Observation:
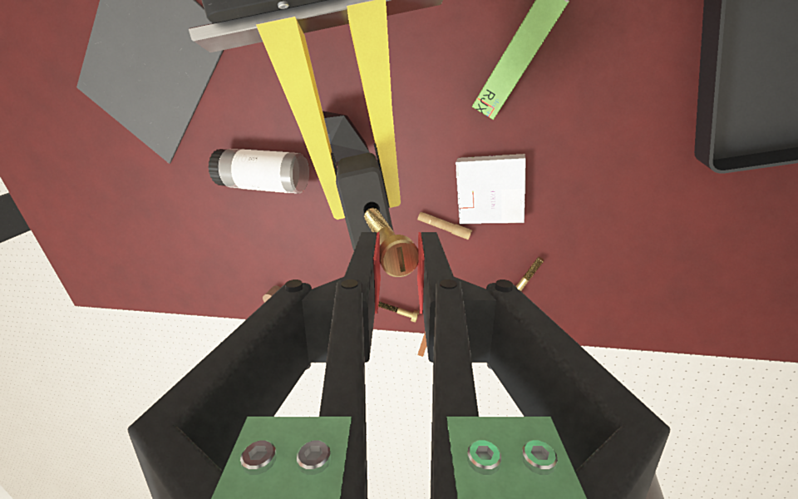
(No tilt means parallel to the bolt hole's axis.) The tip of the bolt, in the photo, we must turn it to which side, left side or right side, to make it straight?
right
